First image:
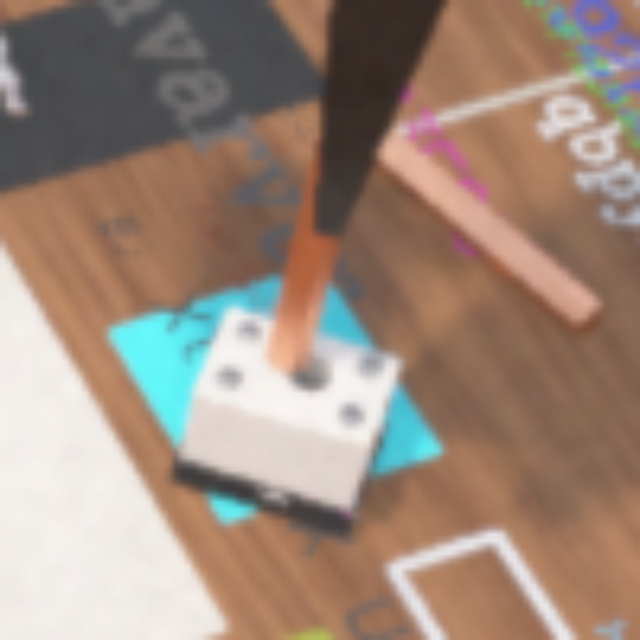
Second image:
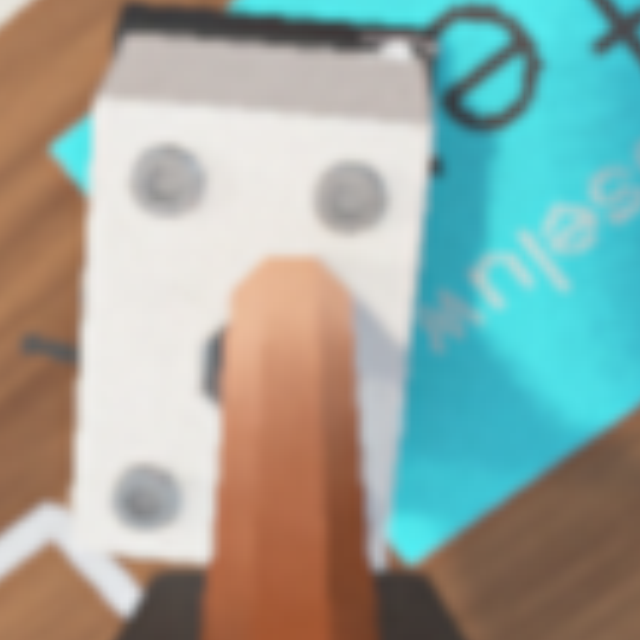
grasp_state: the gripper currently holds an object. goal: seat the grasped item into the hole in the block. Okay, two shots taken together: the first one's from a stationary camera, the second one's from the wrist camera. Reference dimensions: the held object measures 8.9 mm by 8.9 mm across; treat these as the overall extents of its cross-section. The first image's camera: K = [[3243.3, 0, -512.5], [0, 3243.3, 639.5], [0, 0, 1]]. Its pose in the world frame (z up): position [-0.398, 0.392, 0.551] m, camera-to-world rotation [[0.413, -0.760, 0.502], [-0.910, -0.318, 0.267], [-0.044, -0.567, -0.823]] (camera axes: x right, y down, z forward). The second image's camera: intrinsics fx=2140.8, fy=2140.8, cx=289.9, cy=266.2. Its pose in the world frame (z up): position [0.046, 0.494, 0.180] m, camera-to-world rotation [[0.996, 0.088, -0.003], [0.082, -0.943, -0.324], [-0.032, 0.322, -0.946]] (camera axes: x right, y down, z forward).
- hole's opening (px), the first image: (309, 372)
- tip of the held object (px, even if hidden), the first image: (286, 358)
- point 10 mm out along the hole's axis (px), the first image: (318, 340)
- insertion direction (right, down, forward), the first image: [0.04, 0.57, 0.82]
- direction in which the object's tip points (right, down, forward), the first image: [0.03, 0.59, 0.81]
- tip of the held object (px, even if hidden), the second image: (290, 310)
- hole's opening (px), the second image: (263, 374)
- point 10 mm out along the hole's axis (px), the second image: (257, 426)
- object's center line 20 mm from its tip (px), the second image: (290, 415)
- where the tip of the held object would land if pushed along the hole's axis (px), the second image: (290, 308)
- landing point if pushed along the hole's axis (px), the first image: (286, 359)
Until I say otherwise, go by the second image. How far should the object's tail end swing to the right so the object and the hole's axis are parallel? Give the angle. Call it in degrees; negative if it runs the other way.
-2
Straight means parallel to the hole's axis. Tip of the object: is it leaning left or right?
Left.
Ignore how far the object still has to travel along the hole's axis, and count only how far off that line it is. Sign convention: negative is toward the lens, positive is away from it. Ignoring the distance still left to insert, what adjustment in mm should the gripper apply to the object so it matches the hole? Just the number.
5
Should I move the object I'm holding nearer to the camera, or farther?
I should move it farther.
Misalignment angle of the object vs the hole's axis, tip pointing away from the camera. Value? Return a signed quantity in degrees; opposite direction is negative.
0
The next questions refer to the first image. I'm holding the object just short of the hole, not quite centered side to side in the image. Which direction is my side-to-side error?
Leftward.
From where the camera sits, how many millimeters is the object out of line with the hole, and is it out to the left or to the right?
5 mm, to the left
